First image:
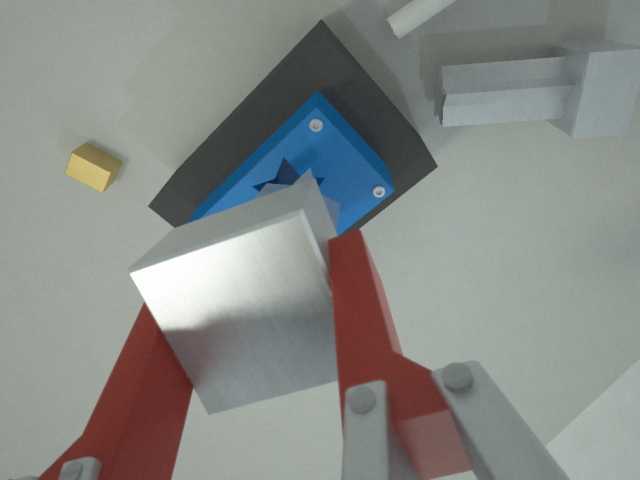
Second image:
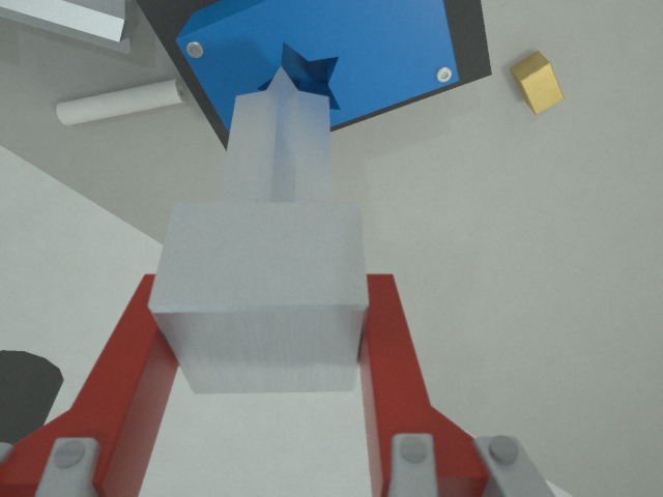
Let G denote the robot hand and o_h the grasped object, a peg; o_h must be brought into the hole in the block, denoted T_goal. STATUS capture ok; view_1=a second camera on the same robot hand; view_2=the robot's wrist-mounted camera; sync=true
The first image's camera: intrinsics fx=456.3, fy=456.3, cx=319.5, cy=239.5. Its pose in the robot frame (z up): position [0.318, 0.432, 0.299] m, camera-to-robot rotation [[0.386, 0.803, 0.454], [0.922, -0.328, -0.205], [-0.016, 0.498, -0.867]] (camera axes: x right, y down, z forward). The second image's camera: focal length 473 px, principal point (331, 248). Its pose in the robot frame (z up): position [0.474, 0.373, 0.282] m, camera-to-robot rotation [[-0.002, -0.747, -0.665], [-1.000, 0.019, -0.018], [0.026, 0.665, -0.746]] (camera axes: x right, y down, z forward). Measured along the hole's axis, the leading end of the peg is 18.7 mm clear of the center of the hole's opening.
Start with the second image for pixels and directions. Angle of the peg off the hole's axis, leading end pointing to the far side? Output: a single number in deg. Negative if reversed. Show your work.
If it were straight, the peg would be seen about 25° from end-on
It's seen about 35° from end-on
Its back end leans 35 - 25 = 10° to the far side, so its leading end points to the near side
Answer: -10
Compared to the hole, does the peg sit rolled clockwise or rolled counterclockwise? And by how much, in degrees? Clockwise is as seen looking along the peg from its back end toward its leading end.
Clockwise, 22°
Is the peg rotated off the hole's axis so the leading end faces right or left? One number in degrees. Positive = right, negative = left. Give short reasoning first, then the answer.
Leading end at (283, 107)
50 mm back along its center line: (277, 203)
If it were straight, that would be at (275, 181)
The difference has a component of 3.6 px right
At about 3.32 px/mm, that's 3.6 / 3.32 = 1.1 mm
Its back end leans asin(1.1 / 50) = 1° that way, so its leading end points left
Answer: -1
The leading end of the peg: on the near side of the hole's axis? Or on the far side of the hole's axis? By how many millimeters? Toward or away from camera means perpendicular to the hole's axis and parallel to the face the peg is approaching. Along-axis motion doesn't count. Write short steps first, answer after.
The second image: leading end at (283, 107), hole at (302, 86)
The first image: leading end at (300, 204), hole at (290, 193)
Let g be the gap along the axis, d the offset away from the second image's camera, and s the offset to the right in the second image
s ≈ -6.7 mm
In the second image it looks 8.0 mm out along the axis: 0.39 g + 0.92 d + 0.04 s = 8.0
In the first image it looks 4.1 mm out along the axis: 0.41 g - 0.82 d + 0.4 s = 4.1
Solving: g = 18.7 mm, d = 1.1 mm
Answer: Far side, 1.1 mm
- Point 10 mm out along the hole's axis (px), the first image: (288, 201)
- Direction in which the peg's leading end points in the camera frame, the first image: [0.08, -0.36, 0.93]
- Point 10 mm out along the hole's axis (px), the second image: (302, 96)
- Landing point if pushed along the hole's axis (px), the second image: (285, 87)
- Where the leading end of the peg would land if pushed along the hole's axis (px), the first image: (302, 187)
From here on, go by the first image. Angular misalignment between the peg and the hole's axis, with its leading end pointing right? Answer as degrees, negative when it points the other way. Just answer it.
+5
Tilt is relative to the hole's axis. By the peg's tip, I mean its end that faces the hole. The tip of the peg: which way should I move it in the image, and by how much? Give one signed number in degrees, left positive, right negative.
5°
